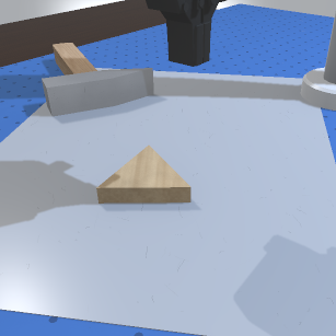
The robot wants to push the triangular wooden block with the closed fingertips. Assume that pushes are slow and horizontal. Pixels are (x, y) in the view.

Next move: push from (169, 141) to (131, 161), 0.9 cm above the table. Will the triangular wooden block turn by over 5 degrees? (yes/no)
yes
